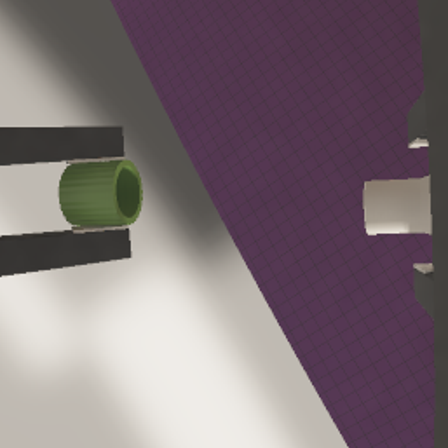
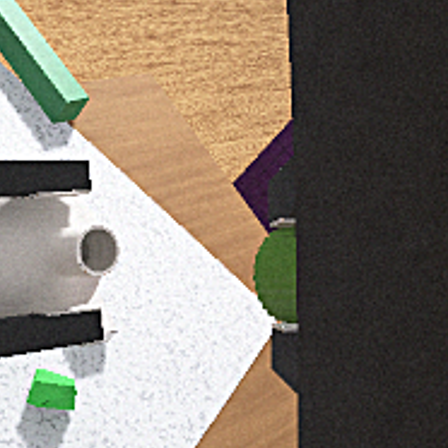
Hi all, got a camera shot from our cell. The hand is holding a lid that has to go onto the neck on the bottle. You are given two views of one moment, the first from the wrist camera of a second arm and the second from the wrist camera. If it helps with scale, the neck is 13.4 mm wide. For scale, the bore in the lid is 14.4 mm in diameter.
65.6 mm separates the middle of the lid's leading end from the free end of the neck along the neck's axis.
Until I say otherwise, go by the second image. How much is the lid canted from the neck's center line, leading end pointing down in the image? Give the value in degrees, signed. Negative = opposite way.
0
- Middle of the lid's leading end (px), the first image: (128, 192)
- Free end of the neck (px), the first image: (366, 207)
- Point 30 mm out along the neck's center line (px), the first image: (251, 212)
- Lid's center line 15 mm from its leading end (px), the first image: (83, 194)
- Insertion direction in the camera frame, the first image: [0.98, -0.04, -0.20]
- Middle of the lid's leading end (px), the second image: (288, 274)
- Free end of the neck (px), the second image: (98, 250)
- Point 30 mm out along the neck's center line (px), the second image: (172, 245)
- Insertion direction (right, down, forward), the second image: [-0.58, 0.02, 0.82]
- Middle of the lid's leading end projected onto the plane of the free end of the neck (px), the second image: (99, 277)
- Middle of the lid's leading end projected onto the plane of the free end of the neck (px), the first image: (365, 180)
